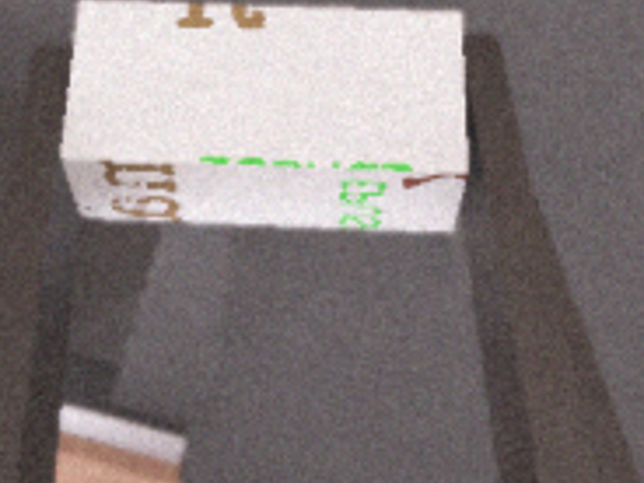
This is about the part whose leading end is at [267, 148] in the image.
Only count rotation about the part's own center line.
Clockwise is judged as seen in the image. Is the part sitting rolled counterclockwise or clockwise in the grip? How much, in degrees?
Clockwise, 4°
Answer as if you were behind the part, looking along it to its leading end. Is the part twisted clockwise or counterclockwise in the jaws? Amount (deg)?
Clockwise, 4°
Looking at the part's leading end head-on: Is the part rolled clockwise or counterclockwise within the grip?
Counterclockwise
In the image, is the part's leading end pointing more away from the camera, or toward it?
Away
